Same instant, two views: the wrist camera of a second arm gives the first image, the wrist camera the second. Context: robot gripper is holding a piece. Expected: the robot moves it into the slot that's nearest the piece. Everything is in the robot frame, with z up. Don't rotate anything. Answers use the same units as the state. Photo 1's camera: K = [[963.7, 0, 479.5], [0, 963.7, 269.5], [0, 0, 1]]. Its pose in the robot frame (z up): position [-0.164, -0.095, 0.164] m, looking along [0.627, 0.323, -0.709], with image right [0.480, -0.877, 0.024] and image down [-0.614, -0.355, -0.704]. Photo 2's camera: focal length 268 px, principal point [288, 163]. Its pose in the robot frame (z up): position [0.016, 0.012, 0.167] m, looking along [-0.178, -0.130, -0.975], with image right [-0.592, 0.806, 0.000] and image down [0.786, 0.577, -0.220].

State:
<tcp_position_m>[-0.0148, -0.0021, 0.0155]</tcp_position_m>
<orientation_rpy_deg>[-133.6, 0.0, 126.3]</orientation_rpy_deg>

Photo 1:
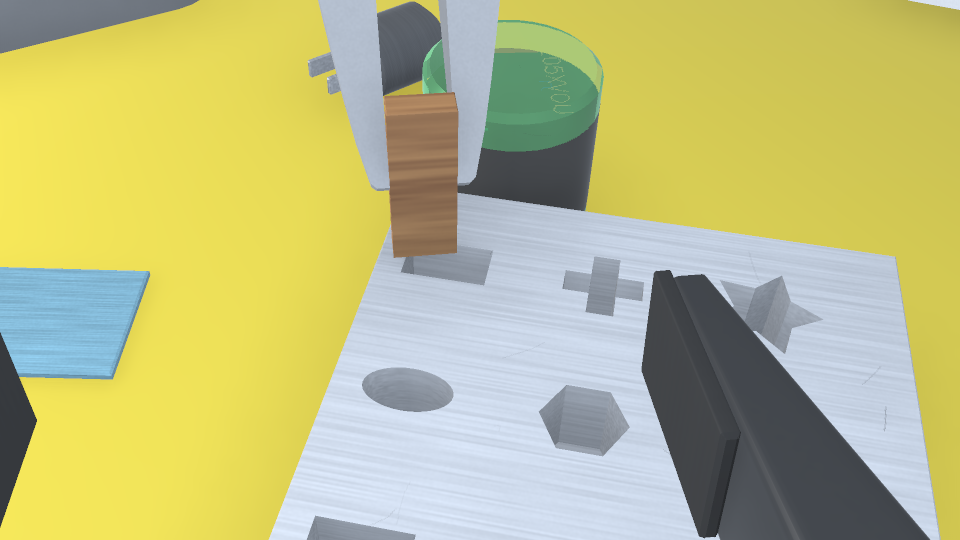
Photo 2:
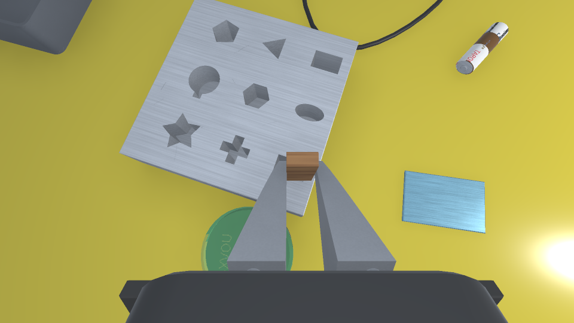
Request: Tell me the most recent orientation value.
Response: [-133.6, 0.0, 126.3]

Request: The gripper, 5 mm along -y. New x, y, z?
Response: [-0.0148, -0.0071, 0.0155]

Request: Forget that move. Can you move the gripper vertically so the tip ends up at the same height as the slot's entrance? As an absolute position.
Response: [-0.0148, -0.0021, 0.0143]
